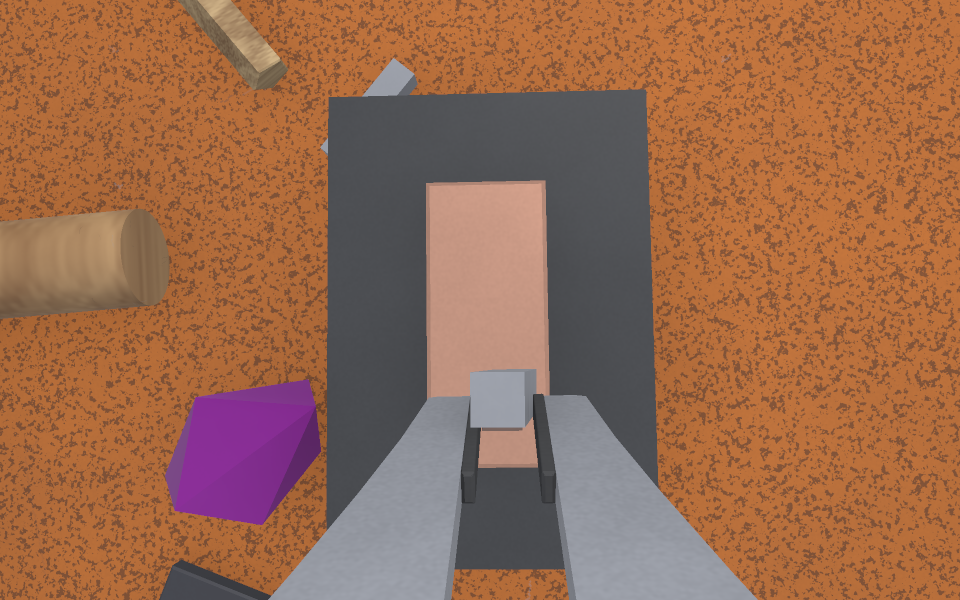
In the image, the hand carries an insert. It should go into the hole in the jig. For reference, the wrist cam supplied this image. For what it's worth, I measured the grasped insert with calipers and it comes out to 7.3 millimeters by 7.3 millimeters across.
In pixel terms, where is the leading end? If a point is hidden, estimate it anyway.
(515, 389)
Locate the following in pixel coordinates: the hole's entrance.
(501, 410)
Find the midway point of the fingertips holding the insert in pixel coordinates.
(507, 406)
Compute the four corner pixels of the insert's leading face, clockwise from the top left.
(495, 369), (536, 368), (537, 410), (495, 410)
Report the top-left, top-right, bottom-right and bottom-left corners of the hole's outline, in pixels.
(481, 390), (521, 390), (522, 430), (482, 431)
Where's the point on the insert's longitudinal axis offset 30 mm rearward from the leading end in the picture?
(498, 399)
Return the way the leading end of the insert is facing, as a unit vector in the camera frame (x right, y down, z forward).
[0.13, 0.08, 0.99]
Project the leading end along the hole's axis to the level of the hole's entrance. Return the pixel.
(515, 387)
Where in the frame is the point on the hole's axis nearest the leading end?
(501, 414)
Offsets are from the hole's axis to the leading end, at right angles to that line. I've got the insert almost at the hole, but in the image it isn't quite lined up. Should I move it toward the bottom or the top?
bottom
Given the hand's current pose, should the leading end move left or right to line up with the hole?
left
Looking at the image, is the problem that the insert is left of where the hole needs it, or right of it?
It's right of it.
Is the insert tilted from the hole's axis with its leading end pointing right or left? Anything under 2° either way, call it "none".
right
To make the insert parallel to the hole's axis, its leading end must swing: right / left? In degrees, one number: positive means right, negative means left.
-5
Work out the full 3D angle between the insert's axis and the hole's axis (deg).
5°
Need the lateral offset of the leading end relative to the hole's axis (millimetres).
5.1 mm
